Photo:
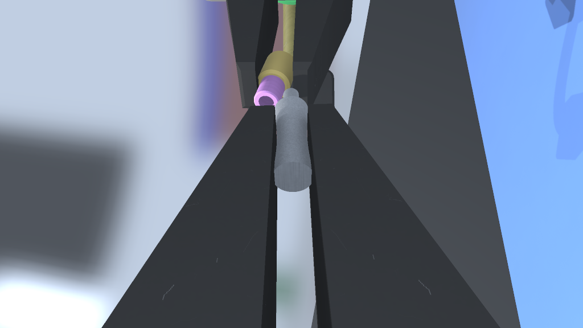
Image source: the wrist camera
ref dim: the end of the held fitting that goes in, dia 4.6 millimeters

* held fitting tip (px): [290, 94]
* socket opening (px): [266, 102]
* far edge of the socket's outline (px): [264, 108]
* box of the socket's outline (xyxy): [258, 95, 273, 109]
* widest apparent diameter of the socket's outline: 16 px
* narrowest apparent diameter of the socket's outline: 12 px
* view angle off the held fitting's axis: 31°
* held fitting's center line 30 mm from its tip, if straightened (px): [267, 164]
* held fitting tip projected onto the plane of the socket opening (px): [292, 89]
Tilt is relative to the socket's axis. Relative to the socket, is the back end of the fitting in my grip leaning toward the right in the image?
Yes
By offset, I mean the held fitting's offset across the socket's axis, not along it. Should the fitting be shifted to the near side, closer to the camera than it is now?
No
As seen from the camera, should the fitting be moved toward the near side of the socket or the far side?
far
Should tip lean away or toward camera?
toward
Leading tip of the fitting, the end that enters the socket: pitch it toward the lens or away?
Toward the lens
